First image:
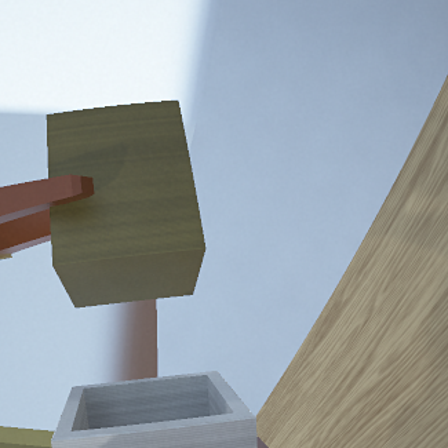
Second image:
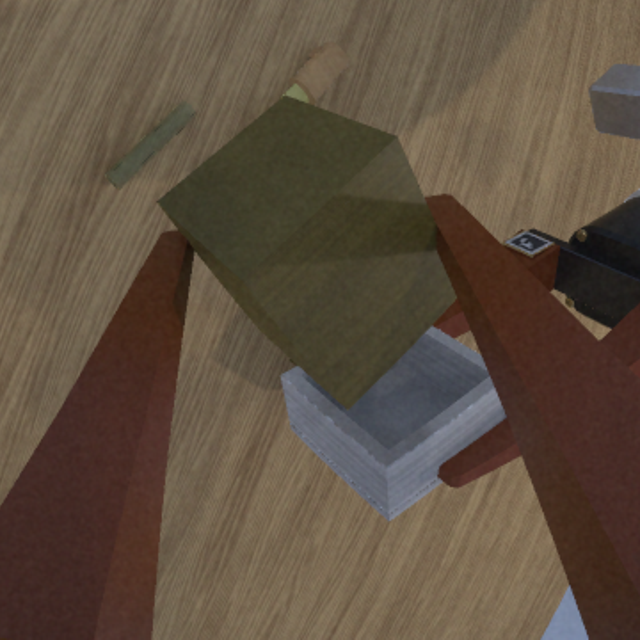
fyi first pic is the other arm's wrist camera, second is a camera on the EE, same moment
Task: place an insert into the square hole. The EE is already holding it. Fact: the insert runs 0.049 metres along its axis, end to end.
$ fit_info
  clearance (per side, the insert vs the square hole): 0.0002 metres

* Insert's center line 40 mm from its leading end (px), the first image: (118, 164)
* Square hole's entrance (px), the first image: (148, 399)
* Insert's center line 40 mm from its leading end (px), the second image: (285, 202)
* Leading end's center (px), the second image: (355, 312)

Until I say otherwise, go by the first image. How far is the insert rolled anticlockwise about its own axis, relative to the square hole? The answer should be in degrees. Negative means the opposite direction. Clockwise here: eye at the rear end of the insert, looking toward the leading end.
-1

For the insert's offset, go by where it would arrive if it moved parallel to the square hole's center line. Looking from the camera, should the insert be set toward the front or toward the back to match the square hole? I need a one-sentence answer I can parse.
It should be set toward the front.

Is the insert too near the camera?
No
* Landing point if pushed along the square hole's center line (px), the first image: (143, 387)
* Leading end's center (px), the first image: (132, 281)
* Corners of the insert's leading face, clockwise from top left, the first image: (52, 266), (206, 248), (193, 295), (75, 308)
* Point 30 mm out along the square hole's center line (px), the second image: (390, 294)

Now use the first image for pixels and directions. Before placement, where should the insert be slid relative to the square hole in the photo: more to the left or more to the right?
It should be slid more to the right.

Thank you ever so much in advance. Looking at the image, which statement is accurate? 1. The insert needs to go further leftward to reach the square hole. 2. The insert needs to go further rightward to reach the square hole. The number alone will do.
2
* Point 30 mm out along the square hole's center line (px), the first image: (136, 288)
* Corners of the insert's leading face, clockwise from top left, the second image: (258, 328), (361, 232), (464, 290), (348, 410)

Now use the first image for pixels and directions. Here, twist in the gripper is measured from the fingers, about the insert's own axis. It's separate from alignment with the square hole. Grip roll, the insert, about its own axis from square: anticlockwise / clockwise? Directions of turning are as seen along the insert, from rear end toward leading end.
Anticlockwise

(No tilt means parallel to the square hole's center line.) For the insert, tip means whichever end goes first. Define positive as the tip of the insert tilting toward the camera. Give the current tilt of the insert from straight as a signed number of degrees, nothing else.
22
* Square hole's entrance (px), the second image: (395, 376)
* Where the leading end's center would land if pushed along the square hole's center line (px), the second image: (363, 399)

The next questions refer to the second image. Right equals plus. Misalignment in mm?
-9.1 mm
